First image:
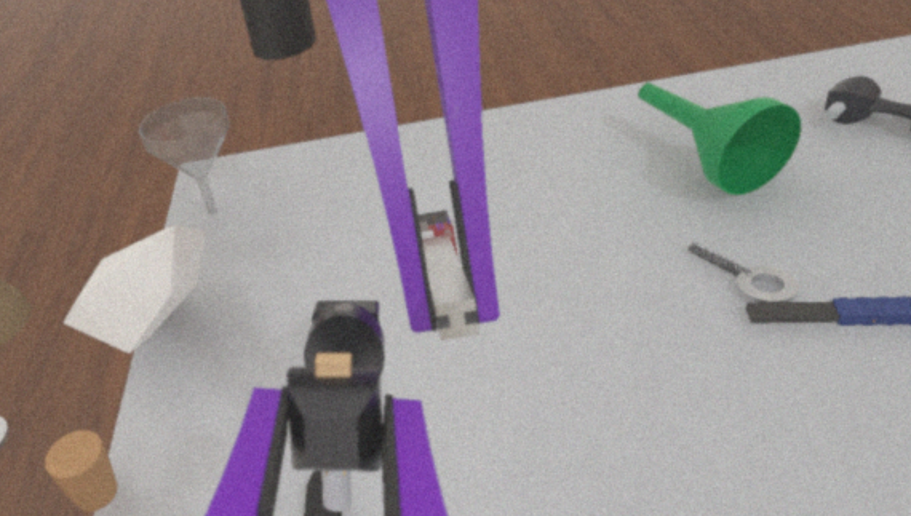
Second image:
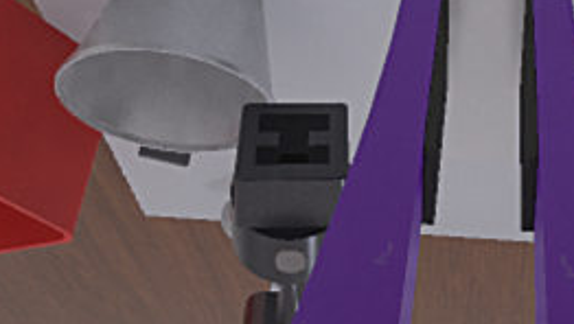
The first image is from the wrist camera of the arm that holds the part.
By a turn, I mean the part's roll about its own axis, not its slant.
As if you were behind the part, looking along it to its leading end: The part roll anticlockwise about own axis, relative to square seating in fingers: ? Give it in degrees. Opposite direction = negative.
+5

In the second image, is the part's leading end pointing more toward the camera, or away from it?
toward

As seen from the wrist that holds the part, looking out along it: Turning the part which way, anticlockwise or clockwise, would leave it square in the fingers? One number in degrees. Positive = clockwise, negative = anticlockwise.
+5

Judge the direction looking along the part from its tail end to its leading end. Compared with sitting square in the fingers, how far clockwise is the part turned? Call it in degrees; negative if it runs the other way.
-5

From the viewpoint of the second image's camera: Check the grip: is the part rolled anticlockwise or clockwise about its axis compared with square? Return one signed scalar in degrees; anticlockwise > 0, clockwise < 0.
-5
